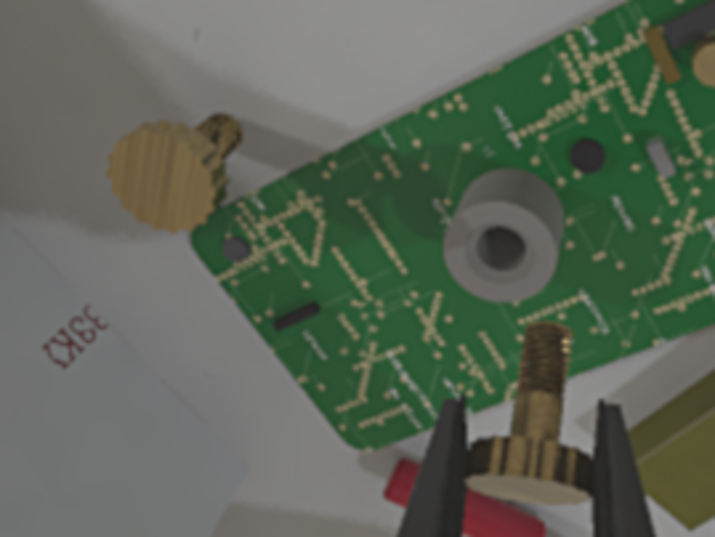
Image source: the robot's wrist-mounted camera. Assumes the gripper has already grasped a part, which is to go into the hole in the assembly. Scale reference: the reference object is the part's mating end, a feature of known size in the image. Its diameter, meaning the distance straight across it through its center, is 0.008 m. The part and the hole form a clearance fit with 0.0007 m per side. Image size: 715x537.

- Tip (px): (549, 329)
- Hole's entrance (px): (499, 253)
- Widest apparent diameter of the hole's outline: 51 px
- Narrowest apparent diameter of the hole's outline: 44 px
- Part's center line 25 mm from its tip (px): (527, 484)
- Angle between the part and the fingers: 28°
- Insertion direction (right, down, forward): [0.10, -0.50, 0.86]
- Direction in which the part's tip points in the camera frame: [0.12, -0.90, 0.42]
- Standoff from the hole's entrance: 22.8 mm
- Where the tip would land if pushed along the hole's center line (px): (562, 262)
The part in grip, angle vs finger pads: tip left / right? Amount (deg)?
Right, 6°
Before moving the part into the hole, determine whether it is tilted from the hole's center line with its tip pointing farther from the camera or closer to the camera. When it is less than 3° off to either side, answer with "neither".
Closer
